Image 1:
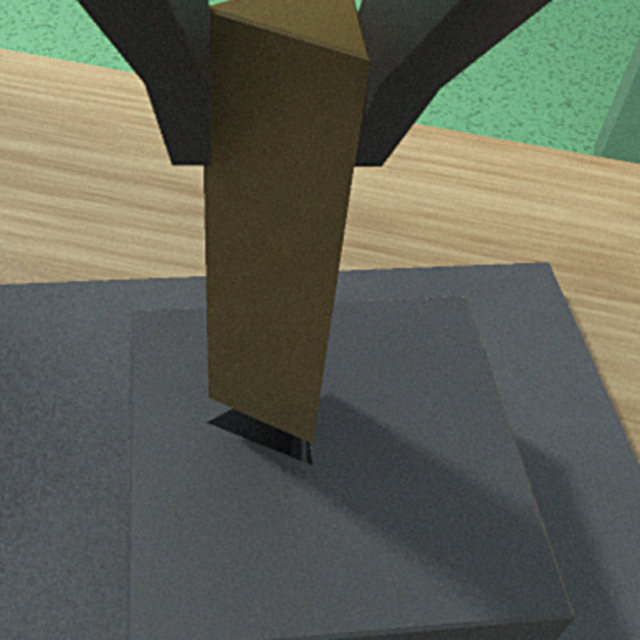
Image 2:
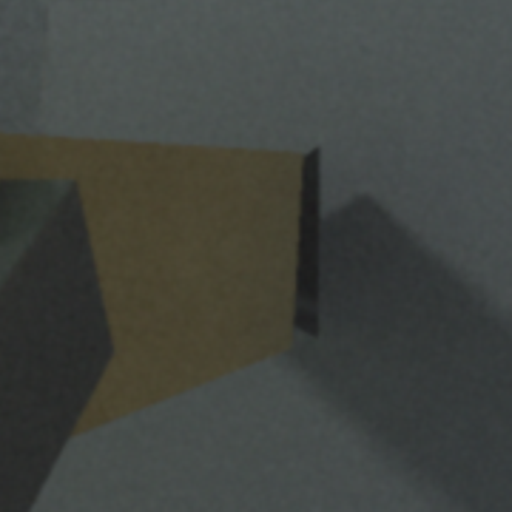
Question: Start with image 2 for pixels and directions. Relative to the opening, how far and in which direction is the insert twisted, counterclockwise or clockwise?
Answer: It's twisted 2.3° clockwise.
